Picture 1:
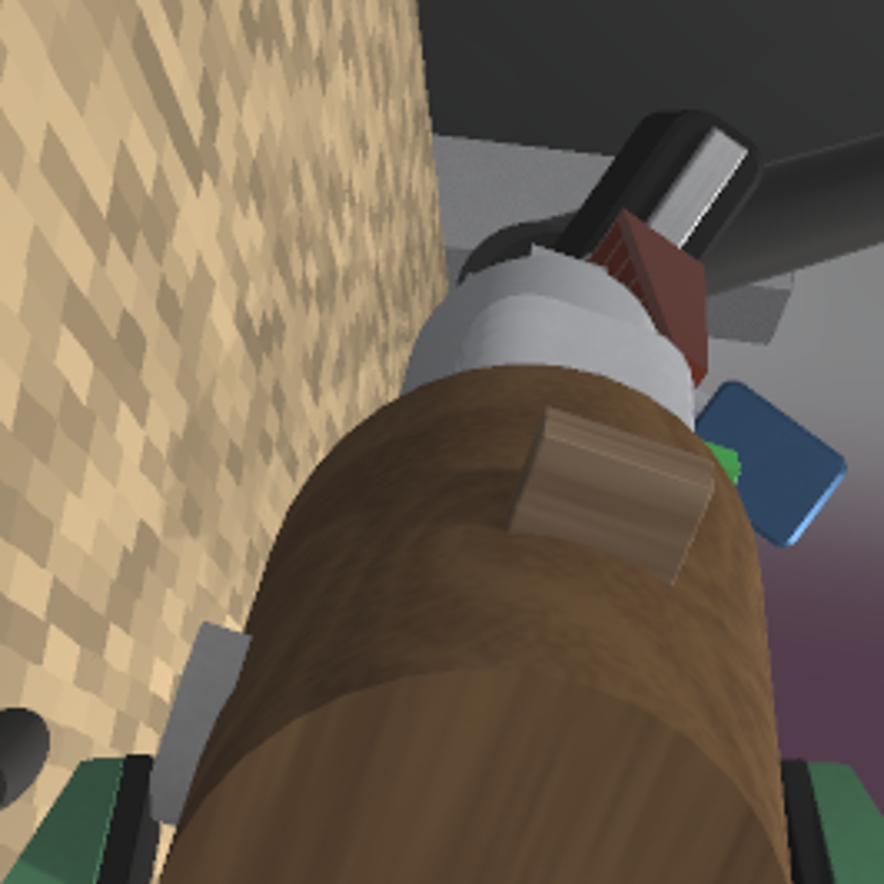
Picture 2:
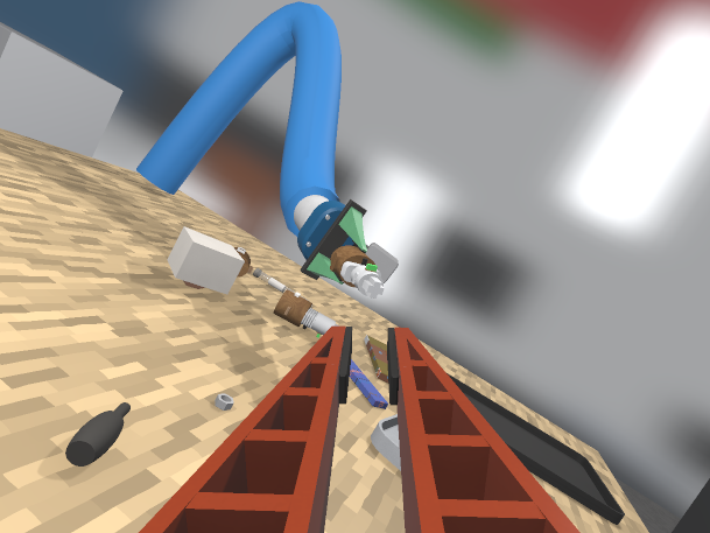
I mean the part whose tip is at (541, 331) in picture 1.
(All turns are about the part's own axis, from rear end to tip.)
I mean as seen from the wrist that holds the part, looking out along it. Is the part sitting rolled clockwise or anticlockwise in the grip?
clockwise
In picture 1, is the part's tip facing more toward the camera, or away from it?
away
